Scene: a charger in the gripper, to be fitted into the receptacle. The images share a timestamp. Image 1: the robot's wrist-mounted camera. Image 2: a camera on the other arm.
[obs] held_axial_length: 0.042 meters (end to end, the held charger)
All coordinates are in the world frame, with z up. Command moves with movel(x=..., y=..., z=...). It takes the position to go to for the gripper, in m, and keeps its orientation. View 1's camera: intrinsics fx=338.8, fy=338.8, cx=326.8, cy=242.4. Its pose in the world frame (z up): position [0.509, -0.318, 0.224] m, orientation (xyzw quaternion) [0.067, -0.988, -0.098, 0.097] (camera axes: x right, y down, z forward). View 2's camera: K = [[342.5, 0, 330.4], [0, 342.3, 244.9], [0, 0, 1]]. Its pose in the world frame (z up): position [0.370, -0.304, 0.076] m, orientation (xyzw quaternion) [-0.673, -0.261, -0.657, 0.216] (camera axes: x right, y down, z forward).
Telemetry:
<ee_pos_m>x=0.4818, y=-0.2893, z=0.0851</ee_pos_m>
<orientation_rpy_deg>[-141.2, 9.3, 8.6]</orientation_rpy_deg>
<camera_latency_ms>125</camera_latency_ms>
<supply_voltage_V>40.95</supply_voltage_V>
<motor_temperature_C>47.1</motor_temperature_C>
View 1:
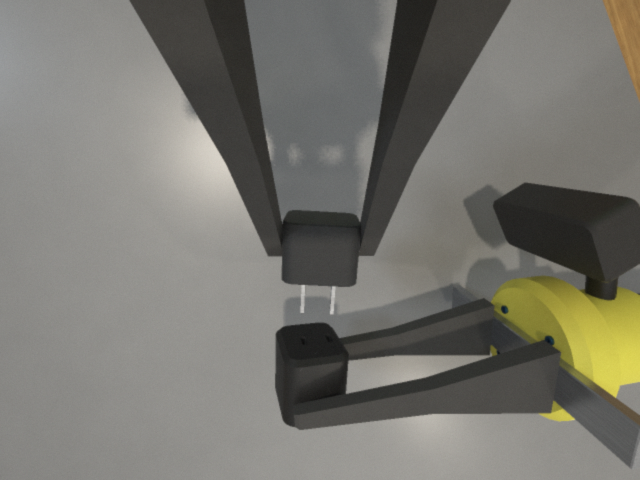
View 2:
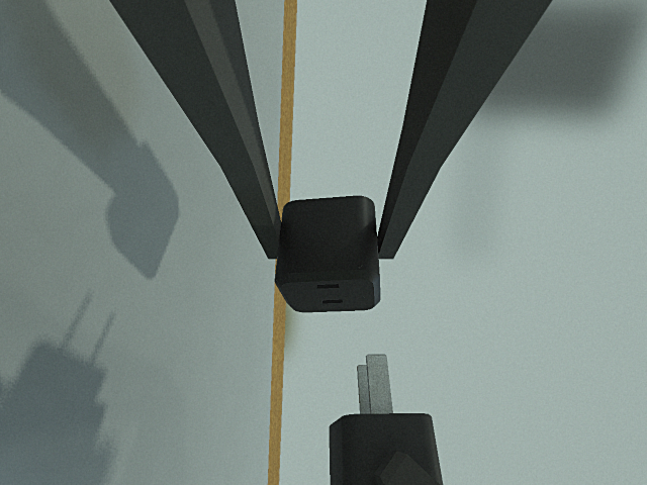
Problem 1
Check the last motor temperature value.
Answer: 47.1 C
